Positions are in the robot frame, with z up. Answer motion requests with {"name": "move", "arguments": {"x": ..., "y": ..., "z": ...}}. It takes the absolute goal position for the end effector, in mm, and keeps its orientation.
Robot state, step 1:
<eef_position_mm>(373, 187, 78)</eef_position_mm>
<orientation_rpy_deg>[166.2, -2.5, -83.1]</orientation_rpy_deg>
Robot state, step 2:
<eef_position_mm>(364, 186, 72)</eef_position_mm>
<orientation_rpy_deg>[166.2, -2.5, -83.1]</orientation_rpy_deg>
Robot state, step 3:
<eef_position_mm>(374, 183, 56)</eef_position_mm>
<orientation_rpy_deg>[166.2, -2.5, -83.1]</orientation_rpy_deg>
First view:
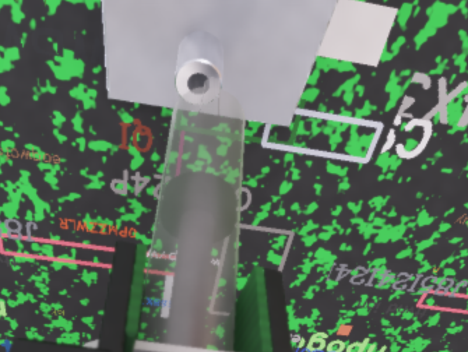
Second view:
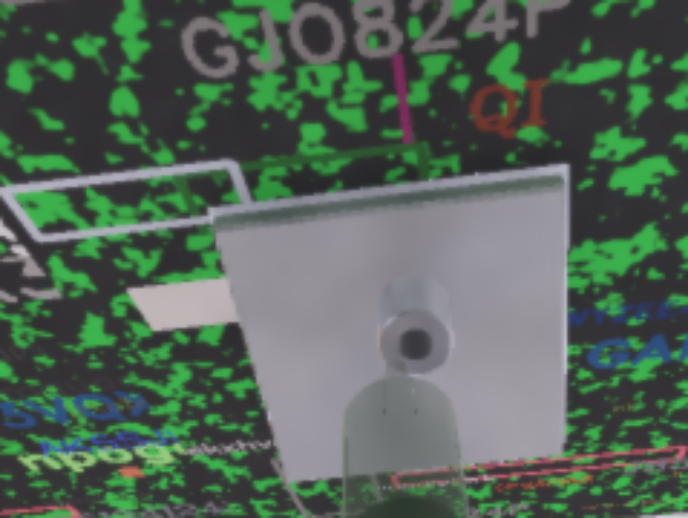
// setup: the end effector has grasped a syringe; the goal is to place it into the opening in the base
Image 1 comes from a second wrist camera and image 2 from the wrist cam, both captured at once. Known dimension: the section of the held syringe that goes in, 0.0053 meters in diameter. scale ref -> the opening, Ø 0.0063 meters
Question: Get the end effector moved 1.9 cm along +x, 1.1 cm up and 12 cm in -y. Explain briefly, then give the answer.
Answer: Now at (374, 183, 56)
Move by (19, -120, 11)
x: 374 + 19 = 393
y: 183 - 120 = 63
z: 56 + 11 = 67
Answer: {"name": "move", "arguments": {"x": 393, "y": 63, "z": 67}}
